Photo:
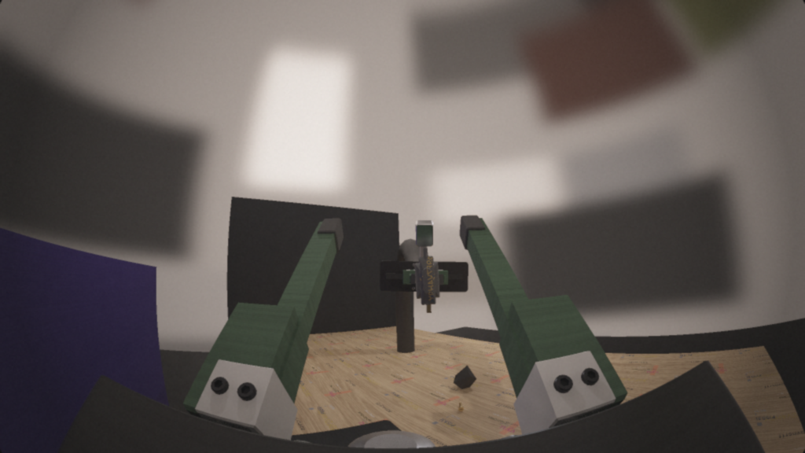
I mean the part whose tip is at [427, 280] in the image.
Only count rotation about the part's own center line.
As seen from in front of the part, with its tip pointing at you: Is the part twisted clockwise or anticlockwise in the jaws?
anticlockwise
